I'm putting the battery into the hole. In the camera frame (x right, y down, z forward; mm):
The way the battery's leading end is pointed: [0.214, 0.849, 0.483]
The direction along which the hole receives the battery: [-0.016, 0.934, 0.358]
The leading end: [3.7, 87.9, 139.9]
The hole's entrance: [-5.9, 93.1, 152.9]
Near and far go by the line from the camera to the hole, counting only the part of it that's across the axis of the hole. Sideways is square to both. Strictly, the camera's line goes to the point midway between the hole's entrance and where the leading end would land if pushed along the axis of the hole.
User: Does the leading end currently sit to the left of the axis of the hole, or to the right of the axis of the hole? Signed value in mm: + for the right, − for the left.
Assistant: 10
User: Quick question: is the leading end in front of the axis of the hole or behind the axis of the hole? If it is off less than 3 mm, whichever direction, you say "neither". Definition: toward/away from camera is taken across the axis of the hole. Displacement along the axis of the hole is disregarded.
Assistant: In front
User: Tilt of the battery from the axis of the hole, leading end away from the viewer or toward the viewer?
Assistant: Away
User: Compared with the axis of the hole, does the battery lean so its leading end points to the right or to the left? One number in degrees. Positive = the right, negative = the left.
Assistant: 13
